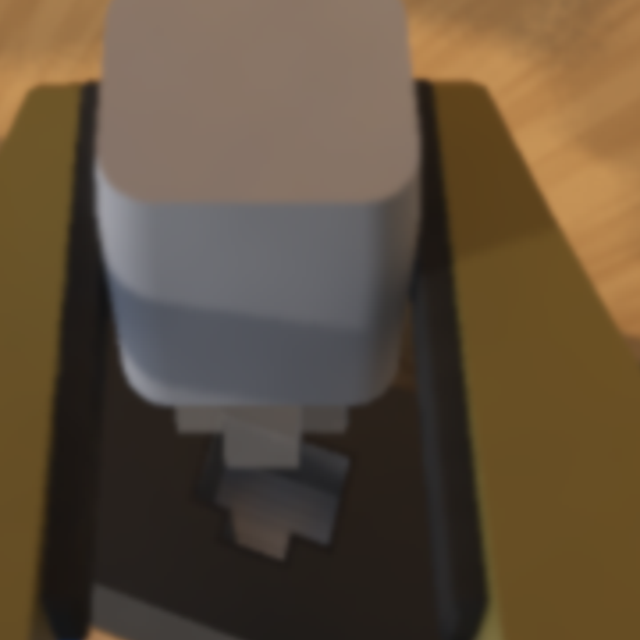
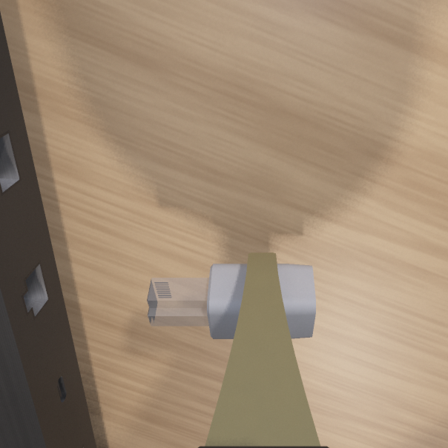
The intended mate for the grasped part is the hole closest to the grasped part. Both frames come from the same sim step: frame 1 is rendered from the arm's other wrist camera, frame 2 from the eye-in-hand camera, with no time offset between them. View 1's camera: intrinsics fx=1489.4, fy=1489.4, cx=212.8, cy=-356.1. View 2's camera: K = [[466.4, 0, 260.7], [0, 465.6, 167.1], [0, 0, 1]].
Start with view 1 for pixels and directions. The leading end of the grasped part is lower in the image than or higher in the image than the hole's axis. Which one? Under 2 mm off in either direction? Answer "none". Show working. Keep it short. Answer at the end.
Tip at (260, 384), hole at (272, 477)
Gap along the axis ≈ 31.4 mm
Pushed straight in, it lands at (272, 492)
Its miss has a component of 15.5 px toward the bottom of the picture
Scale that way ≈ 12.87 px/mm
Offset = 15.5 / 12.87 = 1.2 mm
=> none
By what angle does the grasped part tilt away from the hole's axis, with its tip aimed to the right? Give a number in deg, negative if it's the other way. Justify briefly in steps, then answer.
Tip at (260, 384)
30 mm back along its center line: (257, 180)
If it were straight, that would be at (244, 224)
The difference has a component of 14.4 px to the right
At about 17.6 px/mm, that's 14.4 / 17.6 = 0.8 mm
Its back end leans asin(0.8 / 30) = 2° that way, so its tip points to the left
=> -2
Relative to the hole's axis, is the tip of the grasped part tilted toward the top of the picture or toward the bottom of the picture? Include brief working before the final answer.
Tip at (260, 384)
30 mm back along its center line: (257, 180)
If it were straight, that would be at (244, 224)
The difference has a component of 44.8 px toward the top of the picture
At about 17.49 px/mm, that's 44.8 / 17.49 = 2.6 mm
Its back end leans asin(2.6 / 30) = 5° that way, so its tip points toward the bottom of the picture
=> down
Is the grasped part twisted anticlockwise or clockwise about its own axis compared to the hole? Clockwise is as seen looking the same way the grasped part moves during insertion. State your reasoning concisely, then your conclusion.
Across its tip, its midline runs from (179, 384) to (342, 384)
Matched to the hole, that would run from (184, 358) to (339, 411)
So it's rolled about 18° anticlockwise
=> anticlockwise
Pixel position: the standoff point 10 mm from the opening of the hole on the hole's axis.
(269, 446)
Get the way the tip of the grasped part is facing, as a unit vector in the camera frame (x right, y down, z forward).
[0.03, 0.73, 0.68]
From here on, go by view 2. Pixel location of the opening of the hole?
(37, 290)
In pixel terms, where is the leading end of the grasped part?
(152, 301)
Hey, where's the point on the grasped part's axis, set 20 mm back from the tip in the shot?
(230, 301)
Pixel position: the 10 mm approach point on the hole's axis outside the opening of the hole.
(73, 292)
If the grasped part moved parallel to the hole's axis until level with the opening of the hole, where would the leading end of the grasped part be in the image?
(35, 294)
